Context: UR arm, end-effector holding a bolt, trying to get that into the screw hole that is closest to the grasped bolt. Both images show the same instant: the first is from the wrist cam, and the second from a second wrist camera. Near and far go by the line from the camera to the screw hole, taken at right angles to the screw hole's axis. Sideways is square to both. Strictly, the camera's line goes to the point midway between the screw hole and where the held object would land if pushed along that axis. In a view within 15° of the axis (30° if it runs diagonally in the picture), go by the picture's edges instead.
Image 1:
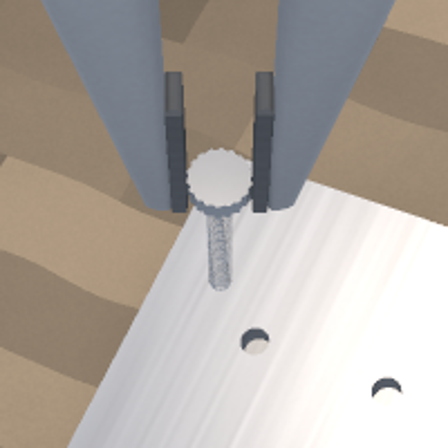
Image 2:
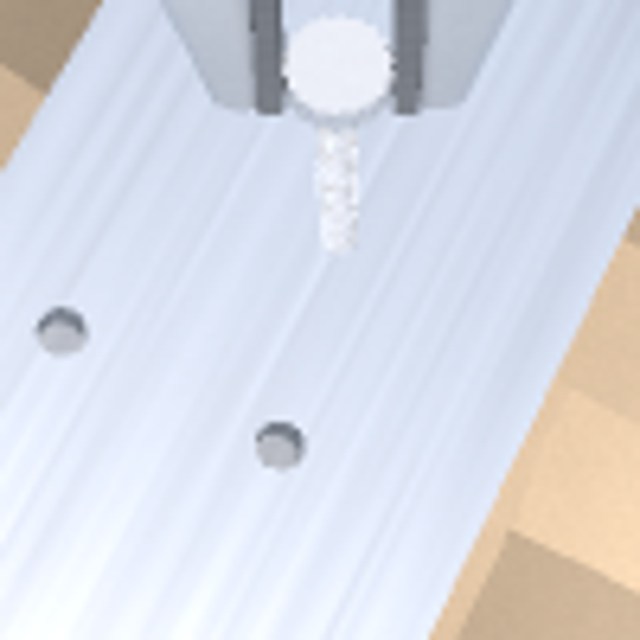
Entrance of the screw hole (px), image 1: [254, 341]
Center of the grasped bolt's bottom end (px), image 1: [220, 280]
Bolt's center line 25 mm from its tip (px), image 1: [219, 185]
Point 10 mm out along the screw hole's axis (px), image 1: [244, 313]
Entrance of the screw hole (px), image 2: [280, 445]
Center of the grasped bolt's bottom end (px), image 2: [338, 237]
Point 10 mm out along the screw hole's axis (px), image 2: [297, 412]
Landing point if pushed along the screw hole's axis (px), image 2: [277, 377]
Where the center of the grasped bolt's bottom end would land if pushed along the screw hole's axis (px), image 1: [257, 380]

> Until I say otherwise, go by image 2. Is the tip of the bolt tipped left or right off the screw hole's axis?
Right

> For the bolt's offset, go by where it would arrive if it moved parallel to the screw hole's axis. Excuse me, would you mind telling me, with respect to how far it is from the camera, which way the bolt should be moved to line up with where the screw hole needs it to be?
Nearer the camera
